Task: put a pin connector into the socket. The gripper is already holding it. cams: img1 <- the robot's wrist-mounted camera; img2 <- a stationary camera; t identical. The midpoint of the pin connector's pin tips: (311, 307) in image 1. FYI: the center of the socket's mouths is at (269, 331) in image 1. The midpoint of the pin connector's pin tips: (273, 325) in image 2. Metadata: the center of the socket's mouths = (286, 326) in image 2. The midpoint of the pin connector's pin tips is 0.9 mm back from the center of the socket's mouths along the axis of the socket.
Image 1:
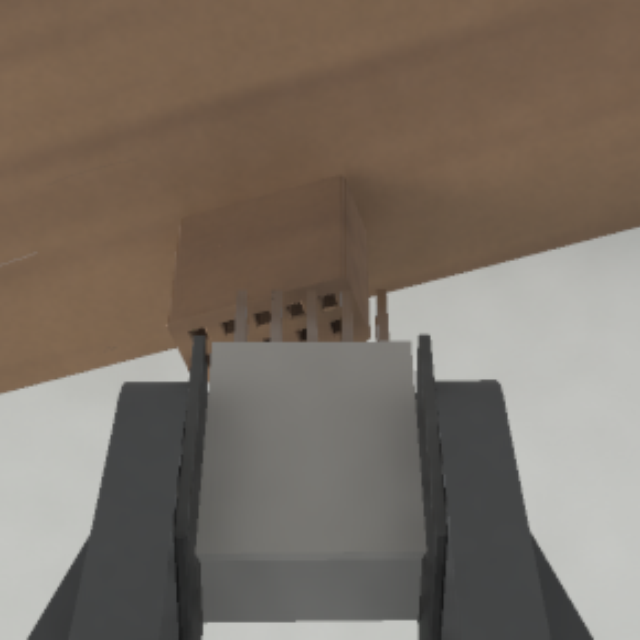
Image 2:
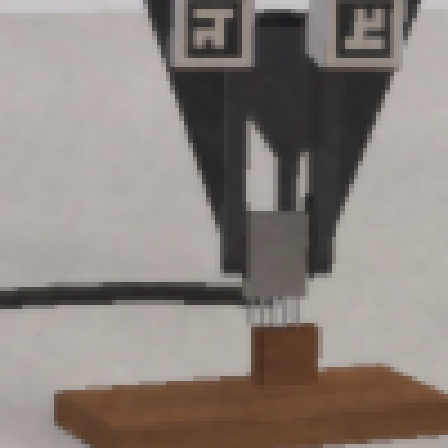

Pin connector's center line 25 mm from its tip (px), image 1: (311, 586)
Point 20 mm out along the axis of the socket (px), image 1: (260, 542)
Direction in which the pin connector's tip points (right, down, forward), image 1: [-0.04, -0.51, 0.86]
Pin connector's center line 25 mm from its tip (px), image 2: (276, 213)
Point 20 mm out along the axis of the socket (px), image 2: (288, 237)
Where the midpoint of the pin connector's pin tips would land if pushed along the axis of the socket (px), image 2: (273, 329)
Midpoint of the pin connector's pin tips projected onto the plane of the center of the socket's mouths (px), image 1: (311, 298)
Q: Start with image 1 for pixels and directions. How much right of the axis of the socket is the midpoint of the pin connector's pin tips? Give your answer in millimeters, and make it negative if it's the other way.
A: 3.1
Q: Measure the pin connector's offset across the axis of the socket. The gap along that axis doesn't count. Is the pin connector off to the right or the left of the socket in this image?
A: The right
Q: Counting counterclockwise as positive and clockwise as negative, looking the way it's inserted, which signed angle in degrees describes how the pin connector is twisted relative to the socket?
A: -18.6°
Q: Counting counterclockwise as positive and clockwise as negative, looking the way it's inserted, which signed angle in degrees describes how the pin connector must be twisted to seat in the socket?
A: 18.6°
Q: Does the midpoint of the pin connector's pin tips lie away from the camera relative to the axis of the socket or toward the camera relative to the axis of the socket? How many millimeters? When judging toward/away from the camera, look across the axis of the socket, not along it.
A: Toward, 3.2 mm
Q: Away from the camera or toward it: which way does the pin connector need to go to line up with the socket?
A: away
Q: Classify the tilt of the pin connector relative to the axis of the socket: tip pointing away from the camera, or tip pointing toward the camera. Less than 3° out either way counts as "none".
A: none
